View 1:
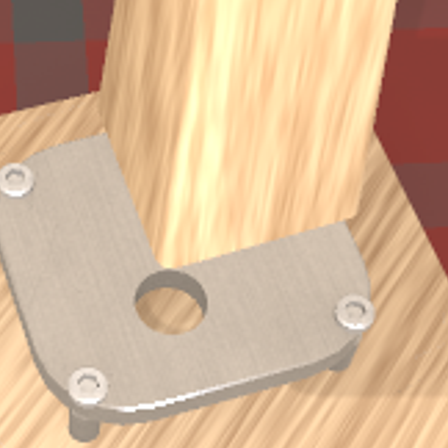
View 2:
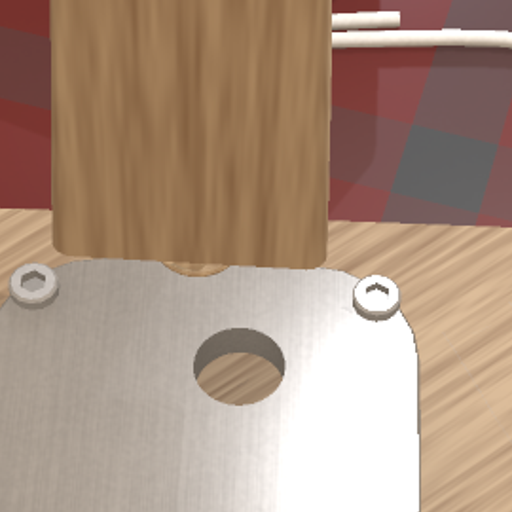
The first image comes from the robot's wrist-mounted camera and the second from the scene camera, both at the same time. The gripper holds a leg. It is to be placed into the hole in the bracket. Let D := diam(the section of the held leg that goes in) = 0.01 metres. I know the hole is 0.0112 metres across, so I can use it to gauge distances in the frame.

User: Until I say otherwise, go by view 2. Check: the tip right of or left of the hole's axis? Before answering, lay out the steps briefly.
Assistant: Tip at (197, 243), hole at (239, 366)
Gap along the axis ≈ 24.9 mm
Pushed straight in, it lands at (204, 363)
Its miss has a component of 34.3 px left
Scale that way ≈ 8.23 px/mm
Offset = 34.3 / 8.23 = 4.2 mm
Answer: Left
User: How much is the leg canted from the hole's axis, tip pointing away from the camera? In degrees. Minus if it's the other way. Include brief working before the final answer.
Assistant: If it were straight, the leg would be seen about 36° from end-on
It's seen about 37° from end-on
Its upper end leans 37 - 36 = 1° farther from the camera, so its tip points closer to the camera
Answer: -1
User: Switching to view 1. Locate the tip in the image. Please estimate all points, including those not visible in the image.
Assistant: (215, 211)
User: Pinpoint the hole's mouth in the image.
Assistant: (170, 302)
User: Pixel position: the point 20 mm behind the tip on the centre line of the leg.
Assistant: (229, 132)
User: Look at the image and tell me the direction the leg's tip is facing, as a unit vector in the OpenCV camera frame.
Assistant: [0.03, 0.45, 0.89]
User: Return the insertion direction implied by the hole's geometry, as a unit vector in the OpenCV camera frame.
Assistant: [0.00, 0.48, 0.88]
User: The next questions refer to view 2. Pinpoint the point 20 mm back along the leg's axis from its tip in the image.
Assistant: (197, 122)
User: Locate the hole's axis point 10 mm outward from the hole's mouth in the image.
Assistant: (237, 320)
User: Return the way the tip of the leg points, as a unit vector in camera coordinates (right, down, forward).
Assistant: [-0.11, 0.53, 0.84]
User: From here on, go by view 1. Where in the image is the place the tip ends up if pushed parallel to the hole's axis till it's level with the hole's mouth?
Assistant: (197, 296)
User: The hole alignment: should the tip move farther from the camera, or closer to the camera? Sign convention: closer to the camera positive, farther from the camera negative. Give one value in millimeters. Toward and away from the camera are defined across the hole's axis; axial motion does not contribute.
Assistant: 1.9
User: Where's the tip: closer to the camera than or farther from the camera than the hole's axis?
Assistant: Farther
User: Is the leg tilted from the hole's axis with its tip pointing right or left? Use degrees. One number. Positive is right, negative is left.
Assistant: 1
